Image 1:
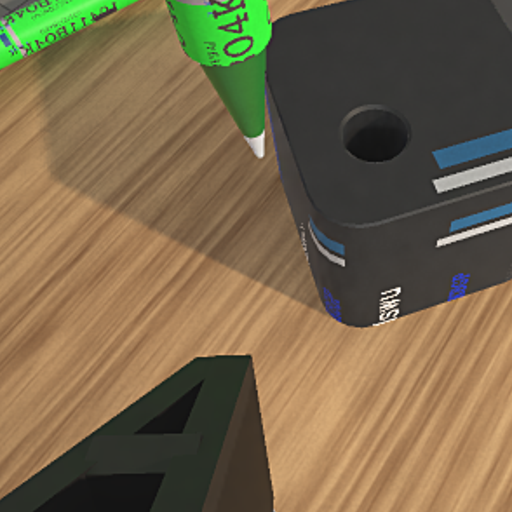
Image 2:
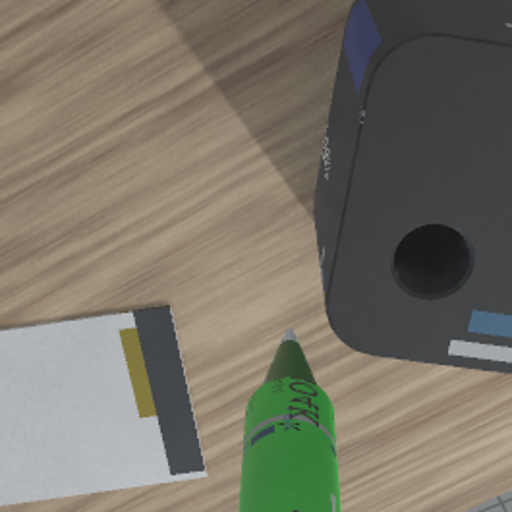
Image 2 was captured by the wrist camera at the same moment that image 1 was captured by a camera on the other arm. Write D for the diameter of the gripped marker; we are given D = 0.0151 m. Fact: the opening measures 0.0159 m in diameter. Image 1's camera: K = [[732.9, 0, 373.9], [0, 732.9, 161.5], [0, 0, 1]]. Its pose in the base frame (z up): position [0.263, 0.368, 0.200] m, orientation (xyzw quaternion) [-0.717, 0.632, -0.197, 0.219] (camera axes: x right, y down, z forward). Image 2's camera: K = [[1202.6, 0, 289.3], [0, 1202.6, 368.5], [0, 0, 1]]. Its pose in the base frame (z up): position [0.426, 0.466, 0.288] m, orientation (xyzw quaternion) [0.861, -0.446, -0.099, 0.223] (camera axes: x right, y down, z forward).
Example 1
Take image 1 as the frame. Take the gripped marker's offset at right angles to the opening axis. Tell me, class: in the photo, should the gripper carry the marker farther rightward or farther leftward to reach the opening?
It should carry it farther rightward.
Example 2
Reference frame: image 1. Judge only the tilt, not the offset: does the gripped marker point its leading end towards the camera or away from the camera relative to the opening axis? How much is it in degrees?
Towards, 1°
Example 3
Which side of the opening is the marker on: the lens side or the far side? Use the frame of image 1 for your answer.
the lens side
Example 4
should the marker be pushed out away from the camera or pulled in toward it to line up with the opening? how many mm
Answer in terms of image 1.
pushed out away from the camera, 17.1 mm
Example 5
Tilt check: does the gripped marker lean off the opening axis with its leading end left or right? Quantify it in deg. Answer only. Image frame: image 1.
Right, 2°
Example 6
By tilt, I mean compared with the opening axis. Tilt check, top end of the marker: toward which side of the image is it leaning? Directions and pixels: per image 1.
Left
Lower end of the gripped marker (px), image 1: (260, 154)
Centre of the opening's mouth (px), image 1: (375, 133)
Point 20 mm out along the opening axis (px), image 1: (375, 77)
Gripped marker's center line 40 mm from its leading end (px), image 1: (219, 6)
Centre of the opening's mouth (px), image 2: (432, 261)
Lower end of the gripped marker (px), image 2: (289, 331)
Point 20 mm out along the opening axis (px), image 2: (446, 302)
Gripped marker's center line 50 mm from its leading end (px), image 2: (289, 464)
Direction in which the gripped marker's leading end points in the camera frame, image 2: [0.00, -0.44, 0.90]
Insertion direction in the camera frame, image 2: [-0.03, -0.47, 0.88]
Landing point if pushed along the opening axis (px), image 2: (287, 290)
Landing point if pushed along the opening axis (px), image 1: (270, 203)
